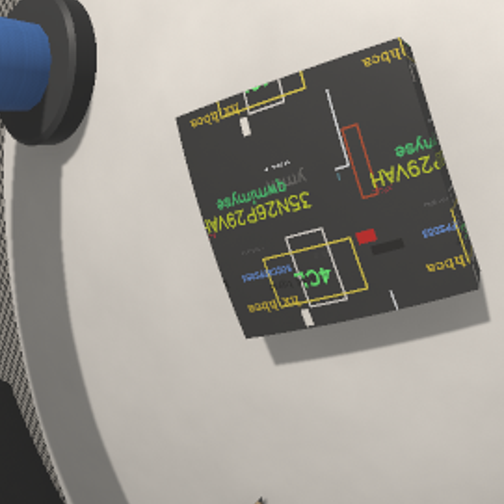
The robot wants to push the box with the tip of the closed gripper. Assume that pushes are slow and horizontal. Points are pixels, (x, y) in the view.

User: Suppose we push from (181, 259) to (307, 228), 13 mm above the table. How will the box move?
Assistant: It slides, and turns counterclockwise by about 15° (seen from above).
